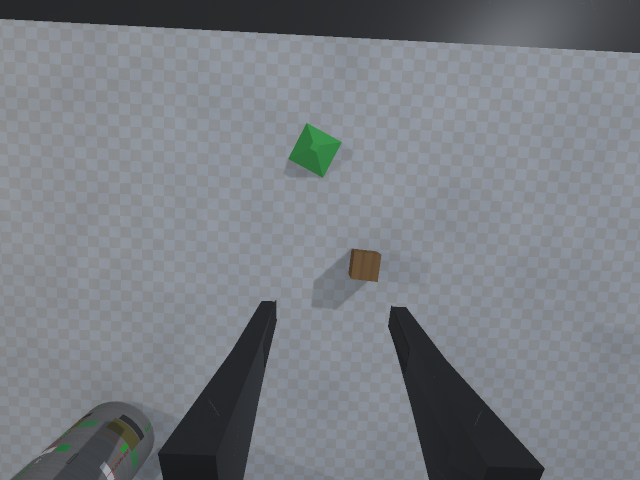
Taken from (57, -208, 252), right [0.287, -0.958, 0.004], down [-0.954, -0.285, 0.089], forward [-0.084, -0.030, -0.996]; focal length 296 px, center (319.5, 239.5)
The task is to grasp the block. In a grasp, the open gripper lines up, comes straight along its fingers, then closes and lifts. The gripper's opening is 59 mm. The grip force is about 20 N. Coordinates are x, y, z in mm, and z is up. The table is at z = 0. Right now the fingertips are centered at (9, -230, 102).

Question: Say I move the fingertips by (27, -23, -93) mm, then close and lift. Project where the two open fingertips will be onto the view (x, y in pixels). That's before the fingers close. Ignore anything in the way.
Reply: (327, 251) and (398, 254)

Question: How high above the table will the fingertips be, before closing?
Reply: 8 mm

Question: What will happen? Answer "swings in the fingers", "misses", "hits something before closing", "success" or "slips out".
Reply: success
